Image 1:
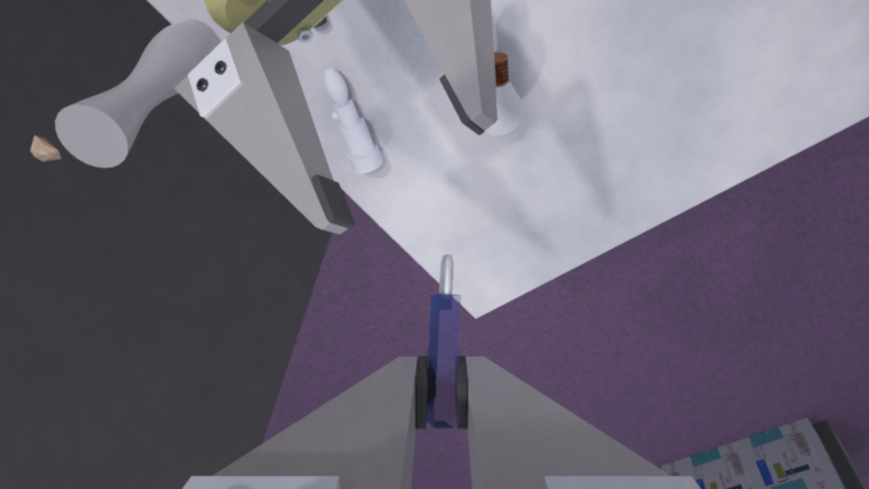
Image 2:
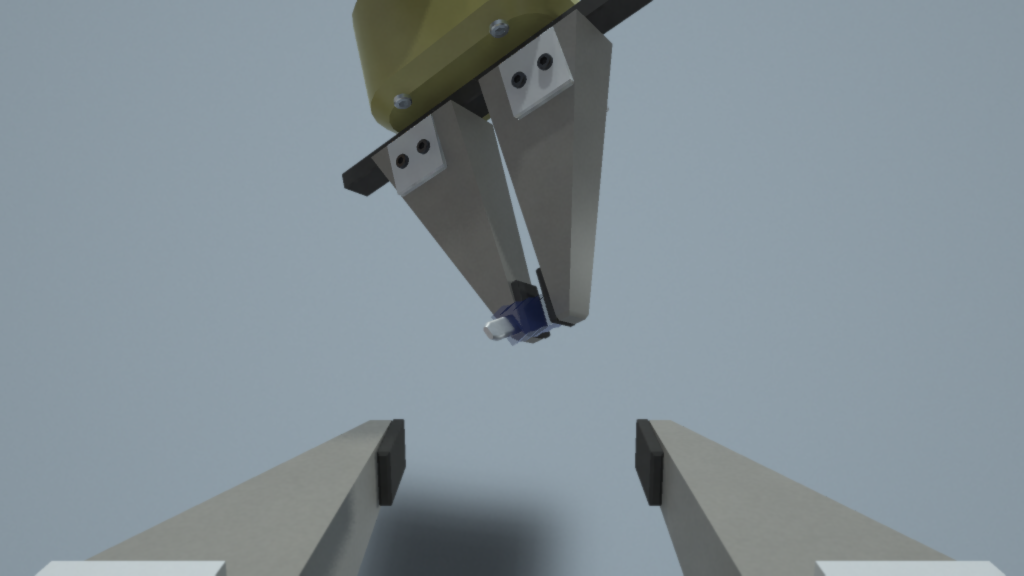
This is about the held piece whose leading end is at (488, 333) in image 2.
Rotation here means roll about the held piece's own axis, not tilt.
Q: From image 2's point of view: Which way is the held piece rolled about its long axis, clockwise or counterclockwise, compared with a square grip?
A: counterclockwise
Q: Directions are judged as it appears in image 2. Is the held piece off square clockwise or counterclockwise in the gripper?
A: counterclockwise
